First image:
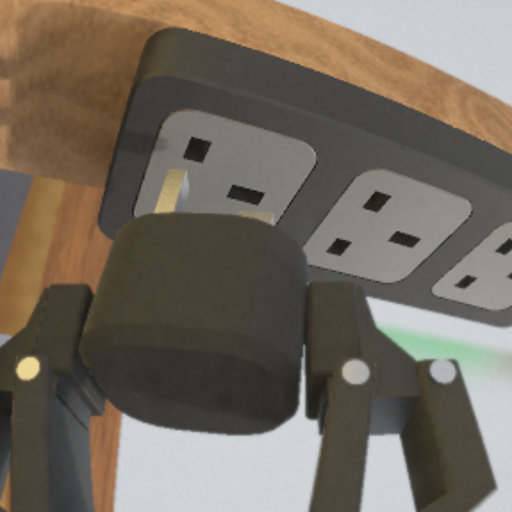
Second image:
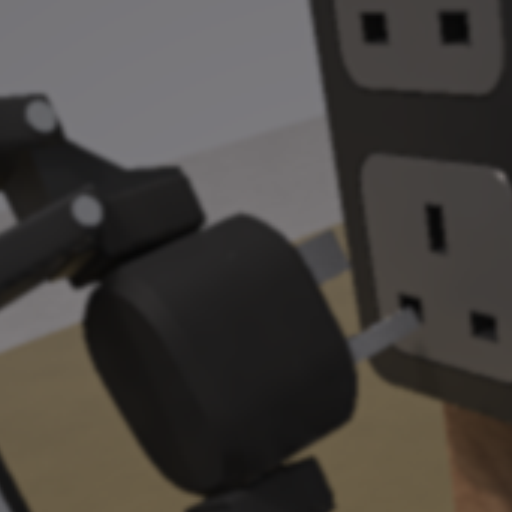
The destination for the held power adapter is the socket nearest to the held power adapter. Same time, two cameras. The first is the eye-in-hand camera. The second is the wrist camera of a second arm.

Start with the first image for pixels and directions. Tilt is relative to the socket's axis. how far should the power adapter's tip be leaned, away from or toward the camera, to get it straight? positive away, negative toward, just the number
-2°
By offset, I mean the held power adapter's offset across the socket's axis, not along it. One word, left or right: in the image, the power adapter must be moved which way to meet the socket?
left
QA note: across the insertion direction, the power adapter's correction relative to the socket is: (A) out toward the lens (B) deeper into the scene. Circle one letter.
B
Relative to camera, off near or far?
Near
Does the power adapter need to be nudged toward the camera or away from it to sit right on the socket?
Away from it
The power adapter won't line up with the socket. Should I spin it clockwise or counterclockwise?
Spin it 24° clockwise.
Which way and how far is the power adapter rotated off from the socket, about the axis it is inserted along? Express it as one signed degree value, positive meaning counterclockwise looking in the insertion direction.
+24°
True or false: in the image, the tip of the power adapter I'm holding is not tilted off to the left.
True
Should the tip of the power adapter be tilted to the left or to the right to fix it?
The tip should be tilted to the left.
